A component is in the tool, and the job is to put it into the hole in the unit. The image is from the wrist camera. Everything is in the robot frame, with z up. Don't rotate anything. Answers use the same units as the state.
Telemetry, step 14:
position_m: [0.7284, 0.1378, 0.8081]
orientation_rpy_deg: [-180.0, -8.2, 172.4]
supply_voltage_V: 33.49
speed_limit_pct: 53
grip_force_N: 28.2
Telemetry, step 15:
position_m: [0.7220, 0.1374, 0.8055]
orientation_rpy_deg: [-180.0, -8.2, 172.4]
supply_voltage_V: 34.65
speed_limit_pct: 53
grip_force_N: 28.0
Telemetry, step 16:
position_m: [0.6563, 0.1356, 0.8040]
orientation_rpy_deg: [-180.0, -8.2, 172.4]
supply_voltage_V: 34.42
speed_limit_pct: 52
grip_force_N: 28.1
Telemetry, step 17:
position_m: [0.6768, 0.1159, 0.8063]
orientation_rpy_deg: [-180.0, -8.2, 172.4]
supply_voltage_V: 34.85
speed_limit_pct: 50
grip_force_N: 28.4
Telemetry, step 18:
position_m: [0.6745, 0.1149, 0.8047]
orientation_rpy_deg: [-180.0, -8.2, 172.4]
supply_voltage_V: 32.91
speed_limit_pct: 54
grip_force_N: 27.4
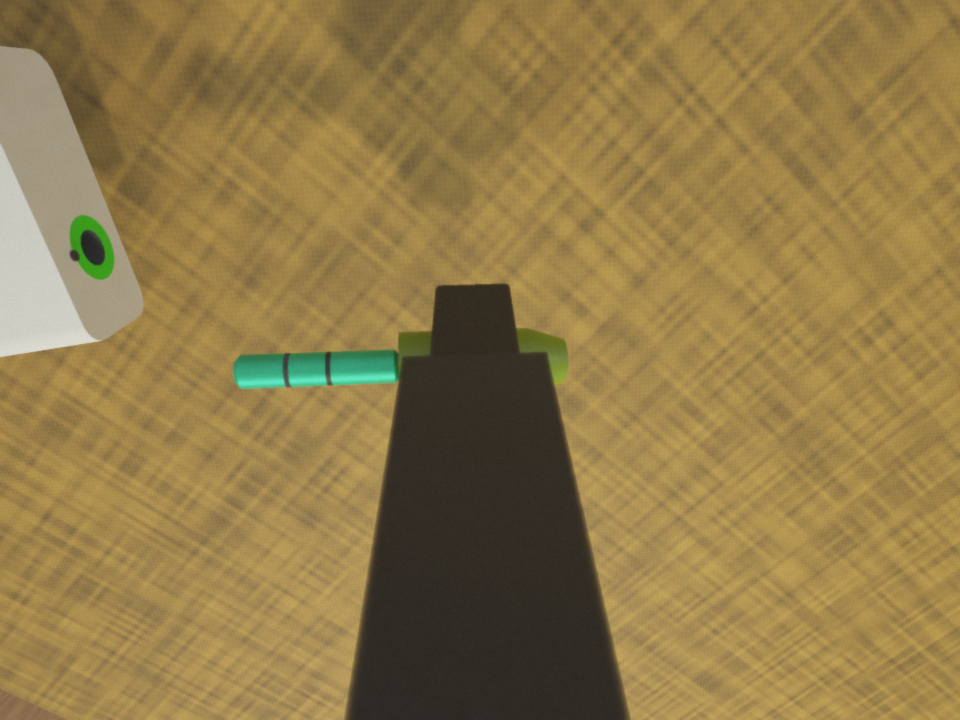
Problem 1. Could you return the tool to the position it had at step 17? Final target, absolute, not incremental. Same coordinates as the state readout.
[0.6768, 0.1159, 0.8063]
